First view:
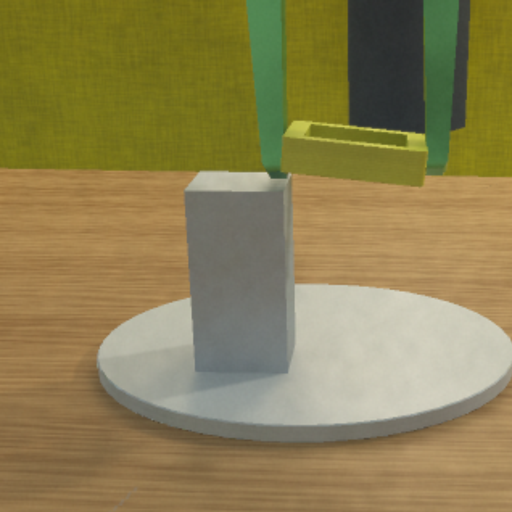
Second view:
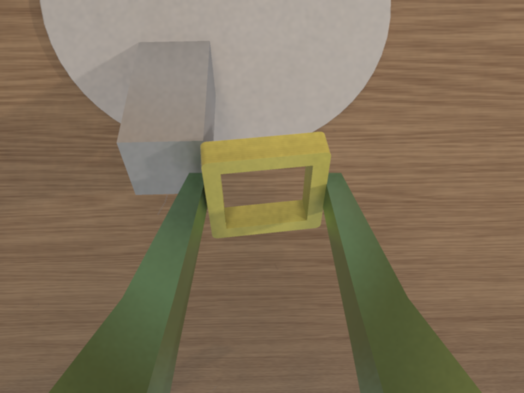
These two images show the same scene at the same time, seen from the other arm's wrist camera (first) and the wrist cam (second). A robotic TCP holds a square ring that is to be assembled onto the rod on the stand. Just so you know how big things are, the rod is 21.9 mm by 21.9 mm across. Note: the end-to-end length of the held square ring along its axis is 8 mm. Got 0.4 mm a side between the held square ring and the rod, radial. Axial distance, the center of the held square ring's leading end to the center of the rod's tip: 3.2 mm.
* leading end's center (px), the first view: (354, 169)
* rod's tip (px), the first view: (240, 181)
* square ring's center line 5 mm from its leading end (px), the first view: (356, 146)
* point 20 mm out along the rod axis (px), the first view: (236, 90)
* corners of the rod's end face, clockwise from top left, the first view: (199, 171), (291, 172), (283, 191), (183, 190)
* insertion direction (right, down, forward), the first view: [-0.01, 0.91, 0.41]
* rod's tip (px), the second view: (167, 169)
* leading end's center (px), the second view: (263, 177)
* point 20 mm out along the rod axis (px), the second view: (159, 231)
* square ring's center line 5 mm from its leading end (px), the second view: (265, 191)
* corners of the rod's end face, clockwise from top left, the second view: (116, 142), (203, 140), (211, 192), (135, 194)
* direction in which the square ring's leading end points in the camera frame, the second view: [-0.12, -0.77, 0.63]
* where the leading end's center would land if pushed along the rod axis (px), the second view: (263, 168)
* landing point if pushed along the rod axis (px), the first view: (354, 183)
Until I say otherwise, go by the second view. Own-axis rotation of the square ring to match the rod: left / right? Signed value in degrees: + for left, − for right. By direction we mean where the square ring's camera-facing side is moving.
0
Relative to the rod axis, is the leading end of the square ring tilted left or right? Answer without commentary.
left
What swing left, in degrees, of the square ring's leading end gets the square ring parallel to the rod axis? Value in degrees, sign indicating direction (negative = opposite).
-5
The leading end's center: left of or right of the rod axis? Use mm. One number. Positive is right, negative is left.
26.1
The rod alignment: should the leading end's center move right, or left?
left
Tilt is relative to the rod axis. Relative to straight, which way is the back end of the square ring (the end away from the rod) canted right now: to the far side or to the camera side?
Camera side
